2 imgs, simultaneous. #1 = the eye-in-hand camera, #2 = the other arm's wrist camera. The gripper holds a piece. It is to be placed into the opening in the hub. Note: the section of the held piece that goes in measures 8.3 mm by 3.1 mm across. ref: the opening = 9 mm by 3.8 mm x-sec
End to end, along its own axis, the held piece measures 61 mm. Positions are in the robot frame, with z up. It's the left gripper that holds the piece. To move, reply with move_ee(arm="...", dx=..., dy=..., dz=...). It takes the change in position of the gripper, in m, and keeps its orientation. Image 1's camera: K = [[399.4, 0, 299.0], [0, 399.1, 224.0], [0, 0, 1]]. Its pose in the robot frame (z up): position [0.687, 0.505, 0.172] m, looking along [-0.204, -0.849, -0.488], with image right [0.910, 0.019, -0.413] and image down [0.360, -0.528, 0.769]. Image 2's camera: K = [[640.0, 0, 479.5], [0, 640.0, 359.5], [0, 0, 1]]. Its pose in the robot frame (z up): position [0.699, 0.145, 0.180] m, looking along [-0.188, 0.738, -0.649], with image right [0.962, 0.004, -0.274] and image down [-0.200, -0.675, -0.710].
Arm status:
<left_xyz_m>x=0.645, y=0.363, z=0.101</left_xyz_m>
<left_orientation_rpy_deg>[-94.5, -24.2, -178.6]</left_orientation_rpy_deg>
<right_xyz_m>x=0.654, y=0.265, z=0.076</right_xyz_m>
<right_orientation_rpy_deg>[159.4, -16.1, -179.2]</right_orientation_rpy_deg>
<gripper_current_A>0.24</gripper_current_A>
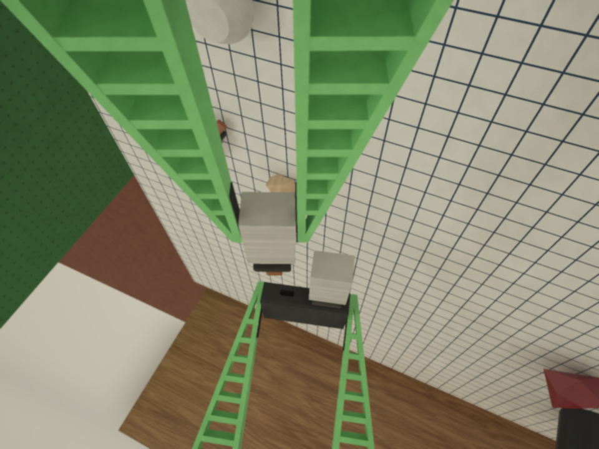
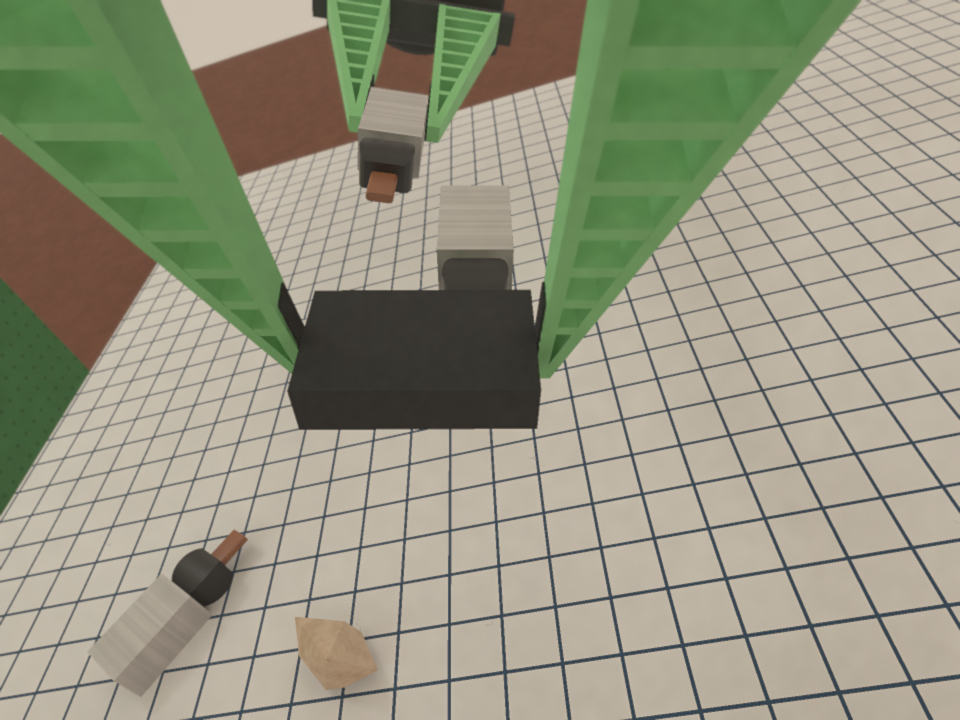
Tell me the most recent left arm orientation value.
[-94.5, -24.2, -178.6]
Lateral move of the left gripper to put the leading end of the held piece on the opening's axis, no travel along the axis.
move_ee(arm="left", dx=0.002, dy=0.000, dz=-0.007)
